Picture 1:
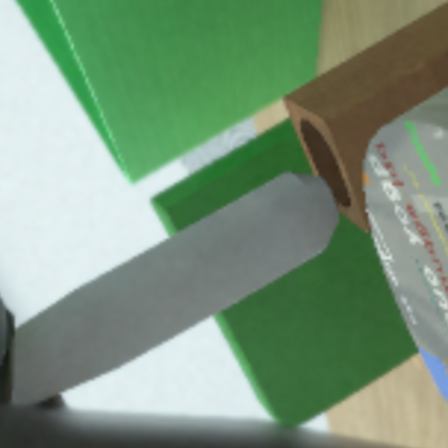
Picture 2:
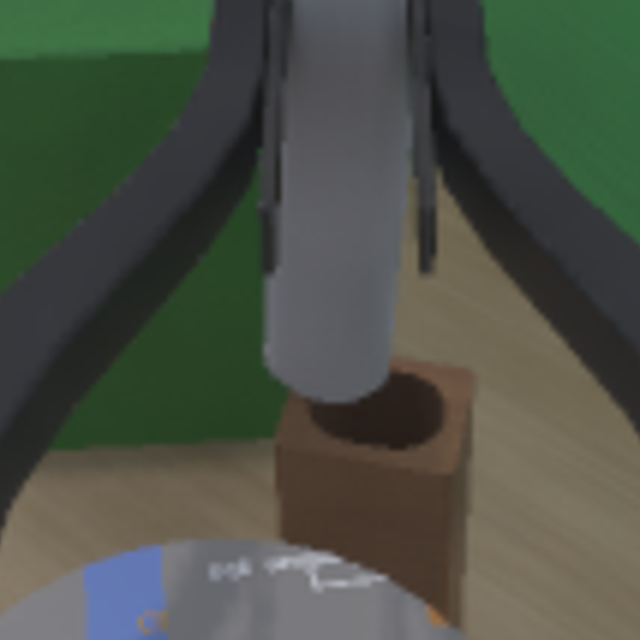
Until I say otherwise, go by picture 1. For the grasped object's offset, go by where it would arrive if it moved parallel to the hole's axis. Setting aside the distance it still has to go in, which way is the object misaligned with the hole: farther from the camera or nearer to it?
Farther

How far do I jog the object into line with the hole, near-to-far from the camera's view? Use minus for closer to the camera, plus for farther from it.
-3.9 mm

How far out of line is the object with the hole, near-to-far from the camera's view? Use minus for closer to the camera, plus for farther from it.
+3.9 mm

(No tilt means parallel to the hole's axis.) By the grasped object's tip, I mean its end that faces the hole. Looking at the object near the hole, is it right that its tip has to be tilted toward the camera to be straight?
Yes

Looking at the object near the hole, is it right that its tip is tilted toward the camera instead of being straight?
No

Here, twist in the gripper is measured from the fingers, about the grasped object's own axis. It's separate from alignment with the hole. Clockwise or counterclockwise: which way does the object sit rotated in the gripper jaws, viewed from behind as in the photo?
Clockwise

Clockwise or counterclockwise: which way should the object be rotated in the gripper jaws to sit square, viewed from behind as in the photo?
Counterclockwise

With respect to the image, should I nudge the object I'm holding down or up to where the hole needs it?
up
